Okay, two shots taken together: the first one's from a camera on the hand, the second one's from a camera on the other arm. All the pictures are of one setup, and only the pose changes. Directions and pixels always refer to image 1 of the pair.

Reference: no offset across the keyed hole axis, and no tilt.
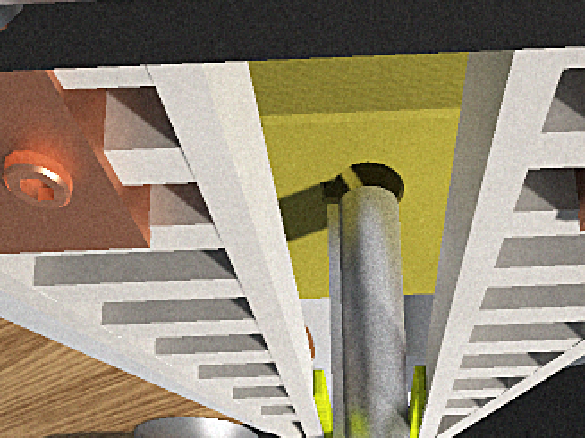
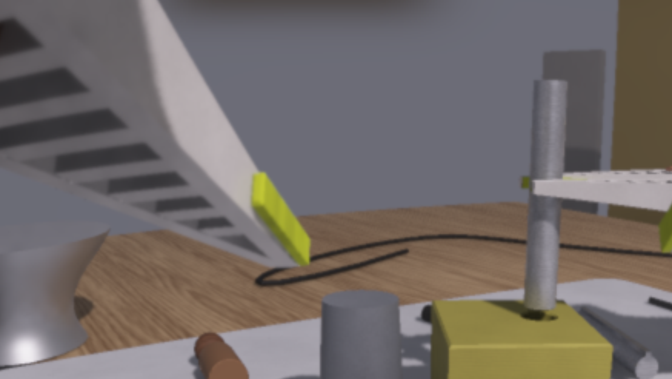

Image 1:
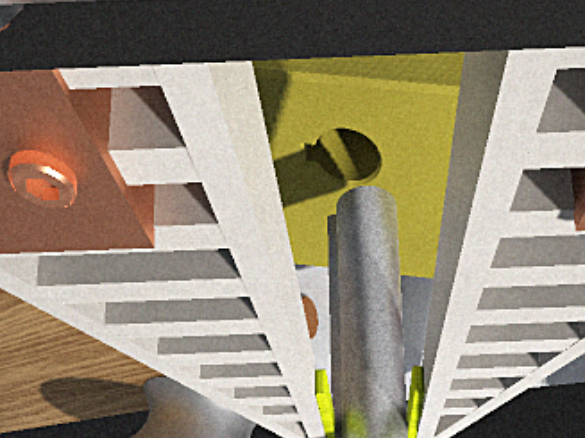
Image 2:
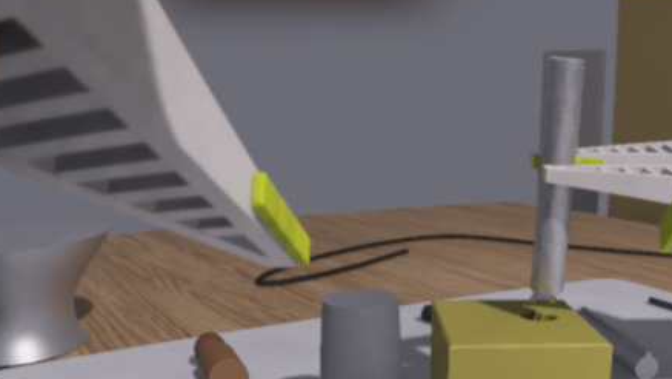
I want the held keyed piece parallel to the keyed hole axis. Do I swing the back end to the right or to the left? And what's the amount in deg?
left, 9.1 deg

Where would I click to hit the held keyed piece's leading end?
(366, 207)

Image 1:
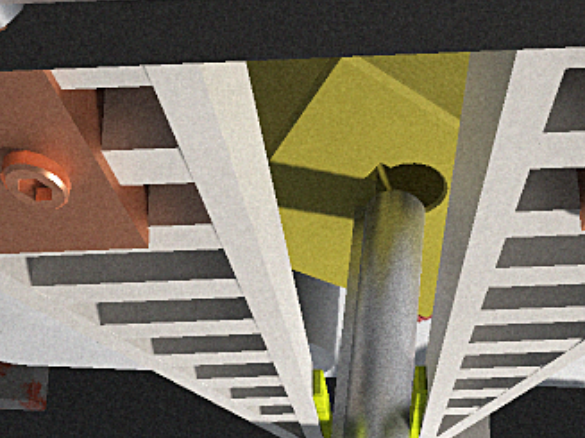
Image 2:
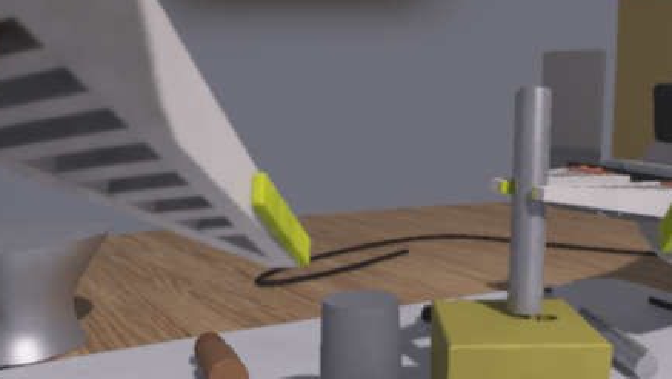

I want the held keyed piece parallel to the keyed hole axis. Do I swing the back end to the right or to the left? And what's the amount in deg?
right, 4.6 deg

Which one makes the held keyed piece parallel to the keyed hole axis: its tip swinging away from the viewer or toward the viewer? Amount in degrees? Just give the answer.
toward, 5.0 deg

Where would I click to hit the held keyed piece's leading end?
(395, 212)

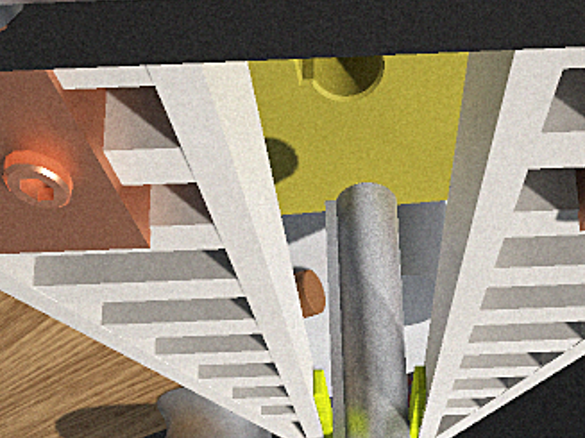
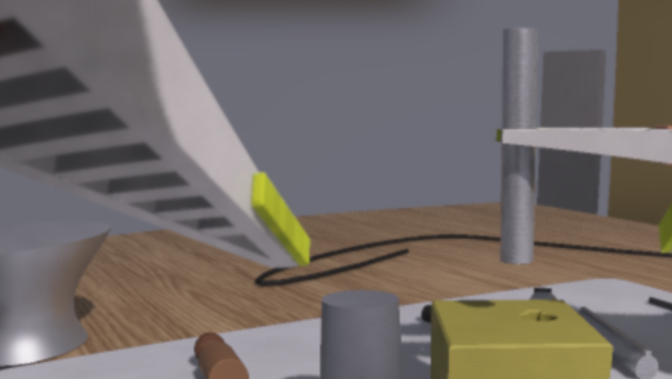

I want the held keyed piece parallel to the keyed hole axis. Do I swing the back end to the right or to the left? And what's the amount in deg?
left, 0.6 deg

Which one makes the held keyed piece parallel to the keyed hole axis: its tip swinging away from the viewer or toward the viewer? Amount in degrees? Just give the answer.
away, 1.5 deg

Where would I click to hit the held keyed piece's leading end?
(366, 203)
